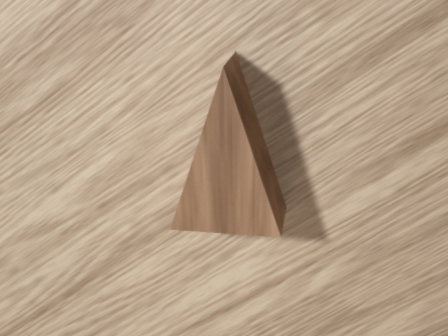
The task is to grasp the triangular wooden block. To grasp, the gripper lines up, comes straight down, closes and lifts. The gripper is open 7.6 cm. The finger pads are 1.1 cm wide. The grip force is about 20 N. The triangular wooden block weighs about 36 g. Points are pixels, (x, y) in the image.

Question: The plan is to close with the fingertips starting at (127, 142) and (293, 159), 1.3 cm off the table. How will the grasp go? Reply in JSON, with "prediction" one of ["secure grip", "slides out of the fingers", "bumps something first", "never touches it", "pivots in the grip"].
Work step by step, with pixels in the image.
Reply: Way in: clear.
The fingers overlap it by 1.8 cm from their tips.
Width at the pads: 3.2 cm
Once gripped, the pads press on it about 20° from head-on.
Weight: about 36 g
Center of mass: (230, 169), 0.7 cm horizontally from the middle of where it's gripped
The pads can hold that.
Answer: {"prediction": "secure grip"}
